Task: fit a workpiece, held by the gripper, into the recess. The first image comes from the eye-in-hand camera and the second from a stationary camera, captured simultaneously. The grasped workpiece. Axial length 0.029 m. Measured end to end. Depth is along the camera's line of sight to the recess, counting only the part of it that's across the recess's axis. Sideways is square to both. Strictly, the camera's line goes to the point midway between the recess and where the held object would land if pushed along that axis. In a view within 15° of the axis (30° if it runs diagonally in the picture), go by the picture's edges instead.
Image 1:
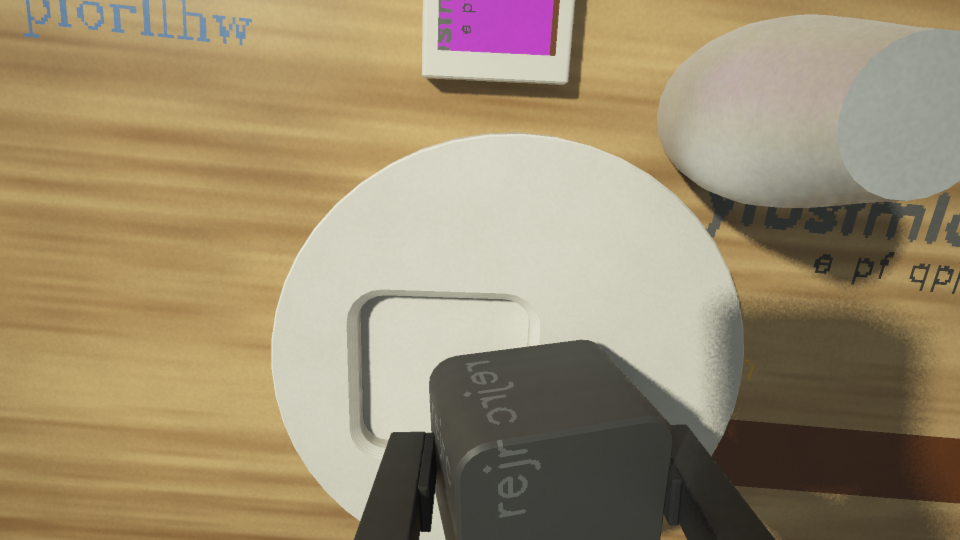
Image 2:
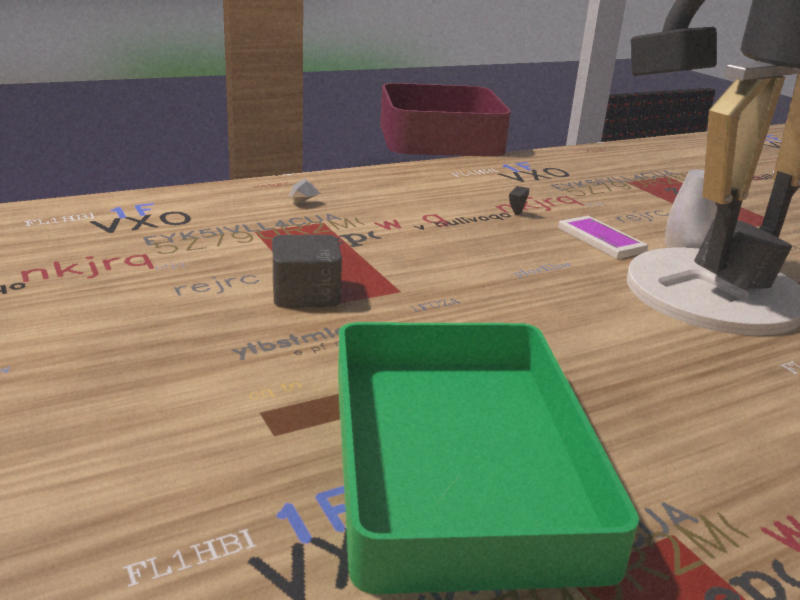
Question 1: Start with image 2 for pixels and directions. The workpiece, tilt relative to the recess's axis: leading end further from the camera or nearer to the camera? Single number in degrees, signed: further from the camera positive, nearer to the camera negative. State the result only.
-9

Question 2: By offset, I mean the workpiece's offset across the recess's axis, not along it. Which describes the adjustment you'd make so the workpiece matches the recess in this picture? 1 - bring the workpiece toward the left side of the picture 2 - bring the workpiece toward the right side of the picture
1

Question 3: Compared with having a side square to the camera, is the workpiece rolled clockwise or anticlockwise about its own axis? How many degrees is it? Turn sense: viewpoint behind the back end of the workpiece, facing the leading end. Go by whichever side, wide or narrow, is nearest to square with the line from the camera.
25° clockwise

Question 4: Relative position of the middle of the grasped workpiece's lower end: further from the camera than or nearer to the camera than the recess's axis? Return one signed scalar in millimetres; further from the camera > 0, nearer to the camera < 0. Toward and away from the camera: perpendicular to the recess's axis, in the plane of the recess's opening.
11.1

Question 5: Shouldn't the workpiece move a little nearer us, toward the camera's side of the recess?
Yes

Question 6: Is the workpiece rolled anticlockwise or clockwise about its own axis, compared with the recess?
Anticlockwise

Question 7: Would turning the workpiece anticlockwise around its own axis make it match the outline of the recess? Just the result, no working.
No

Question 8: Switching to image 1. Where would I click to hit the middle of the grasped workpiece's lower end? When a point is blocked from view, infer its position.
(517, 423)

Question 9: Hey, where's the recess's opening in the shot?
(442, 380)

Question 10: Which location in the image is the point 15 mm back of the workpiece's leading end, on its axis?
(540, 469)

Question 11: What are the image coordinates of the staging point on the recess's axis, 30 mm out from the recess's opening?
(433, 461)

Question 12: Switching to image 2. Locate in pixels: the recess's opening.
(703, 287)

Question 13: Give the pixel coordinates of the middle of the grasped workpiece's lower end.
(731, 274)

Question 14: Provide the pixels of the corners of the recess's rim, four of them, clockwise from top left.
(657, 280), (698, 269), (750, 294), (708, 306)

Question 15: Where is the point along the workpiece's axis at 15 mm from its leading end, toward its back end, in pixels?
(742, 252)

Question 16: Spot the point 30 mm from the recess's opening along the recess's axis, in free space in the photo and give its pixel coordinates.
(715, 241)

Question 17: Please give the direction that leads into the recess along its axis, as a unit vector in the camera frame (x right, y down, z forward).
[-0.06, 0.89, 0.45]

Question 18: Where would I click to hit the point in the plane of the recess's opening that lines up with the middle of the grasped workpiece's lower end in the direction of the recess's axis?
(728, 285)

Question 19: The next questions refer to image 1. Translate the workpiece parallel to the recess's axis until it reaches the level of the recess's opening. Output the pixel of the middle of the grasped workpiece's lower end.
(515, 405)
